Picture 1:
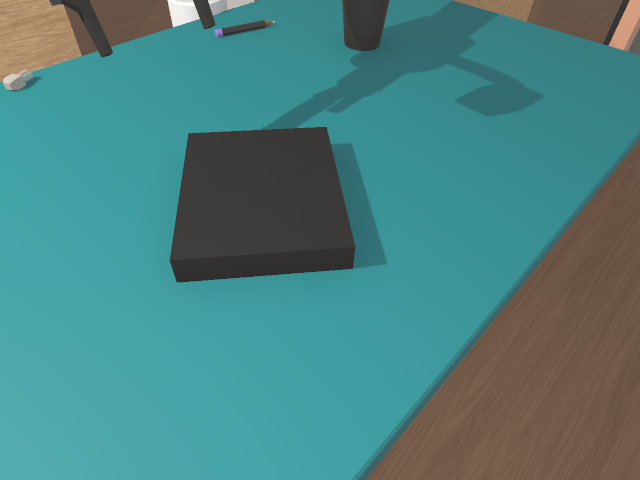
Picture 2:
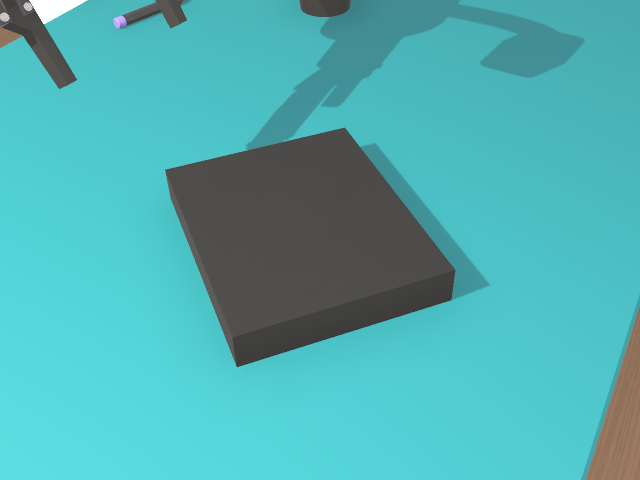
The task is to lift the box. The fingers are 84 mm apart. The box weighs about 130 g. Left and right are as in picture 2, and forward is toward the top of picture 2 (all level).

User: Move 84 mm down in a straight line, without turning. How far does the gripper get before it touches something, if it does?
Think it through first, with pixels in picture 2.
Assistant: Path of the gripper's tip: (126, 52) to (150, 165)
Height above the table: 106 mm to 22 mm
Nothing is in the way.
Answer: All the way
